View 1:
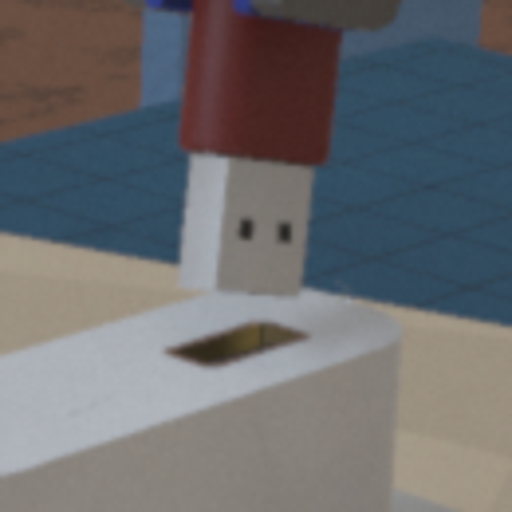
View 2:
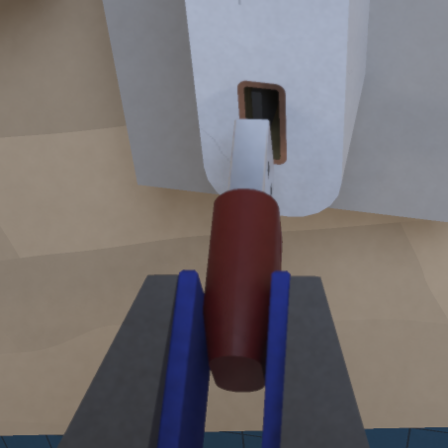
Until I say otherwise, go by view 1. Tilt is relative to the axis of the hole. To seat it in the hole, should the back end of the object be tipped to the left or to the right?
left
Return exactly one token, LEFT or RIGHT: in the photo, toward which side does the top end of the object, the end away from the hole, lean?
RIGHT
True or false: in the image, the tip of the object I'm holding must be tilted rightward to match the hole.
True
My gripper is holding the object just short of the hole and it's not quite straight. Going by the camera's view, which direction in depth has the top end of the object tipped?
Away from the camera
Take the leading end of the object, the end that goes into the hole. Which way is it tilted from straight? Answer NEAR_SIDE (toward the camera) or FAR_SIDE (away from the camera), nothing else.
NEAR_SIDE
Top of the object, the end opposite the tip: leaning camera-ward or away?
Away
